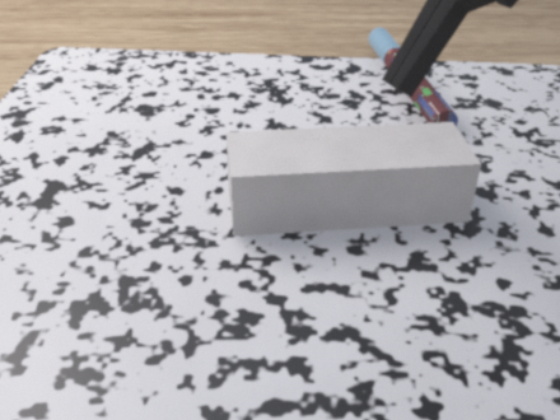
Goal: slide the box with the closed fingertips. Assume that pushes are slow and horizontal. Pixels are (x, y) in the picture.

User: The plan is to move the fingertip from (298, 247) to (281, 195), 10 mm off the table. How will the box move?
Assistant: It slides, and turns clockwise by about 30° (seen from above).

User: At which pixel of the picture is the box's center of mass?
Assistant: (347, 176)

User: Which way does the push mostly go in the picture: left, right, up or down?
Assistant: up
